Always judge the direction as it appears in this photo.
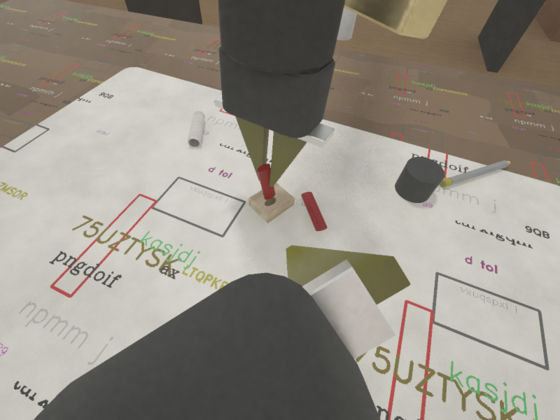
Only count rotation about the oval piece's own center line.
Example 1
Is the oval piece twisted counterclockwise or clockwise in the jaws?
Clockwise
